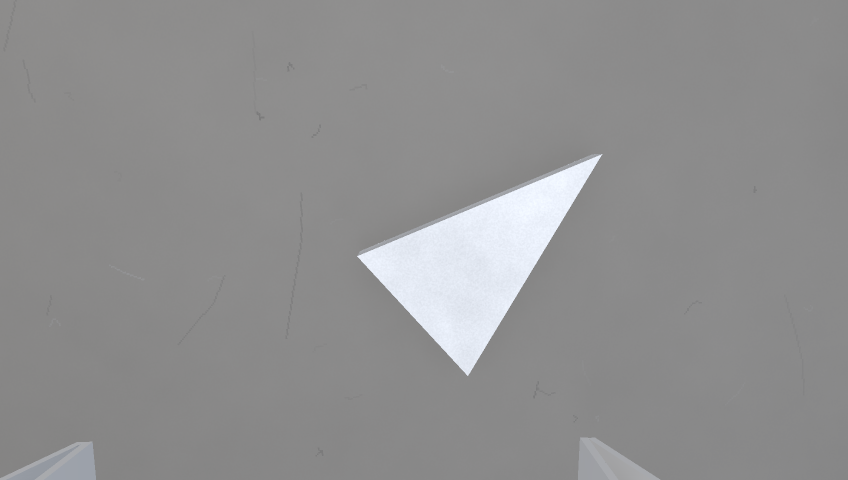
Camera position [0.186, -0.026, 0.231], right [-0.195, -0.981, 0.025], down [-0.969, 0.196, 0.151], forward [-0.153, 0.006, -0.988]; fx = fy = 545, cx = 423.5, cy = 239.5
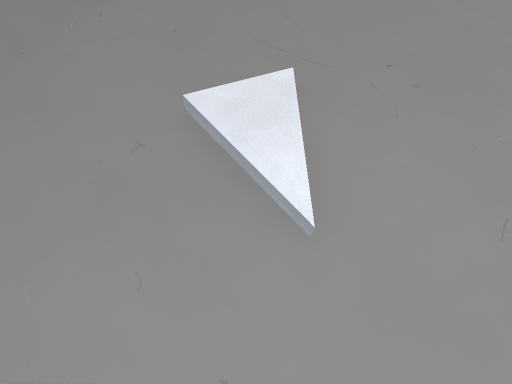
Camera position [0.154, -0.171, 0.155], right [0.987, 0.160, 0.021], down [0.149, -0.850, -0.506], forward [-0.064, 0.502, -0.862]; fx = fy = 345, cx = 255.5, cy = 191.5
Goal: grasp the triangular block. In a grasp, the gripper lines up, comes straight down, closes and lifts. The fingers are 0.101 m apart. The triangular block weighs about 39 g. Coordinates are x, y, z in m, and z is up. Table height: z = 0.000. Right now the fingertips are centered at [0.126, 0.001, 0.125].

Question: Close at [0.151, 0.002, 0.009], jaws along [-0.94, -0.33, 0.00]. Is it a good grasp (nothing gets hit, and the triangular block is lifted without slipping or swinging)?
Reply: No.

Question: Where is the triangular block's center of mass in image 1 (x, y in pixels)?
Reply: [473, 261]
